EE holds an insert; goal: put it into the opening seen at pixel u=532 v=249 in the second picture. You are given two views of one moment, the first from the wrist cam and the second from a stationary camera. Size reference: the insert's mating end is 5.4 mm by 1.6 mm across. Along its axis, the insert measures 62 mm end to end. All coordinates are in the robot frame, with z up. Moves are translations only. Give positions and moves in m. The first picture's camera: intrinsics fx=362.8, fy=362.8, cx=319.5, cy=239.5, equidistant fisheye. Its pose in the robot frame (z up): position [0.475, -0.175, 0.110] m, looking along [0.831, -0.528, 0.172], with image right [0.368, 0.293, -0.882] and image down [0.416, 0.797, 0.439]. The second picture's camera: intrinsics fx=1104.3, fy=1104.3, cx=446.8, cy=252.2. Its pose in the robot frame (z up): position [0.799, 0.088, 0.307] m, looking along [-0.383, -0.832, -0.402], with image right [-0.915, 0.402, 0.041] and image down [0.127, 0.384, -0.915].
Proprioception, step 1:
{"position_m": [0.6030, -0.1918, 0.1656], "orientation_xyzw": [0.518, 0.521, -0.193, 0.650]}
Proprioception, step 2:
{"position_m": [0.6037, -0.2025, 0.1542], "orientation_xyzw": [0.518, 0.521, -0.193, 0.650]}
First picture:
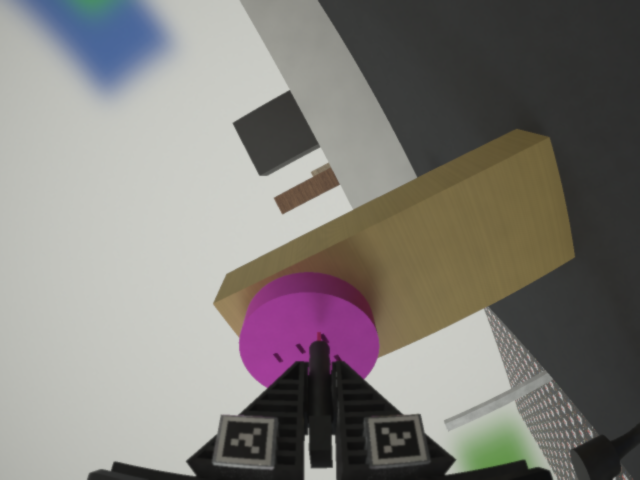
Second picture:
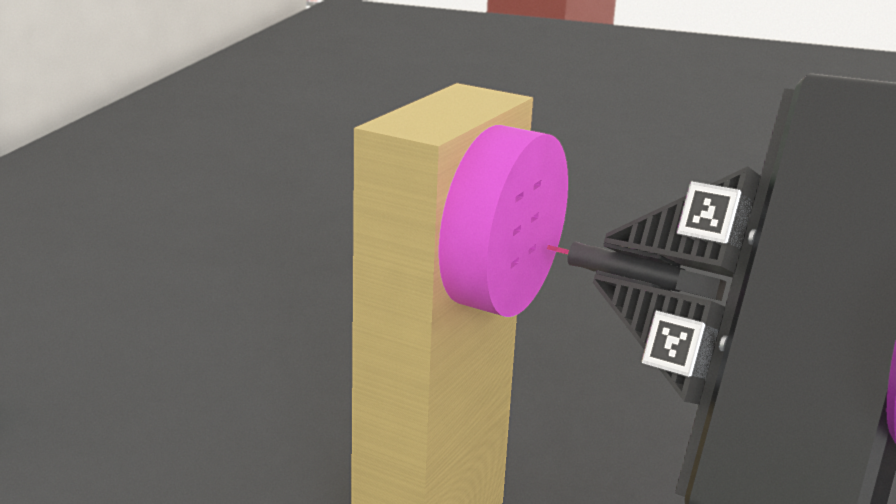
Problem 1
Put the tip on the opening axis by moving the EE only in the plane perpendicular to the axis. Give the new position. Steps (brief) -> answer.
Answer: Now at [0.6037, -0.2025, 0.1542]
Move by [0.0042, 0.0032, 0.0002]
x: 0.6037 + 0.0042 = 0.6079
y: -0.2025 + 0.0032 = -0.1993
z: 0.1542 + 0.0002 = 0.1544
Answer: [0.6079, -0.1993, 0.1544]

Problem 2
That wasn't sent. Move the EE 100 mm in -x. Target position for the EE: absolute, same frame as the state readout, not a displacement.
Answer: [0.5037, -0.2025, 0.1542]
